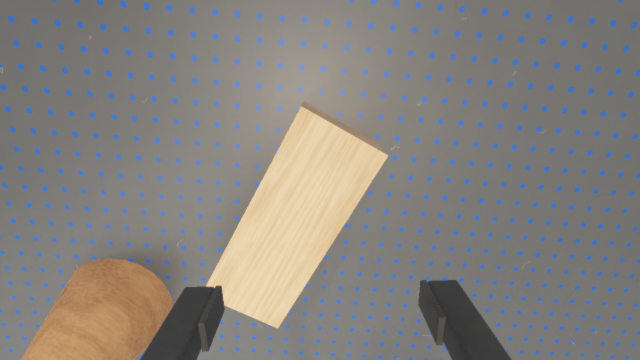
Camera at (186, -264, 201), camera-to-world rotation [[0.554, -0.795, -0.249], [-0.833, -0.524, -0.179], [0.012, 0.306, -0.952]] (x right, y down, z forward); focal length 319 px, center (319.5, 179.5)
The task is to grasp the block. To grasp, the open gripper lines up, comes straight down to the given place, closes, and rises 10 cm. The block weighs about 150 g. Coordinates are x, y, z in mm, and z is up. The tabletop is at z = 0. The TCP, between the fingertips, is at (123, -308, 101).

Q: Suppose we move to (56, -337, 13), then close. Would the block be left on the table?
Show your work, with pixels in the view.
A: Open fingertips: (248, 300) and (352, 297)
Their height above the table: 13 mm
Way in: clear.
The fingers overlap it by 26 mm from their tips.
They only catch its edge, so the first finger pushes it aside.
Answer: Yes.
